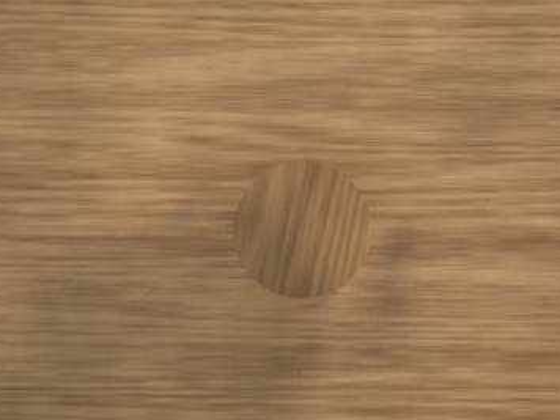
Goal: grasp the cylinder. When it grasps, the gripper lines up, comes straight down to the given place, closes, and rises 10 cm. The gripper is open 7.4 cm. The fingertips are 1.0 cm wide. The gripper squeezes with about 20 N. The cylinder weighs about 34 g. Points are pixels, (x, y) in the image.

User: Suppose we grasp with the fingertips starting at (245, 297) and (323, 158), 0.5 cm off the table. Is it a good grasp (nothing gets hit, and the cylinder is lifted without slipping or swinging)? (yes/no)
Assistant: yes
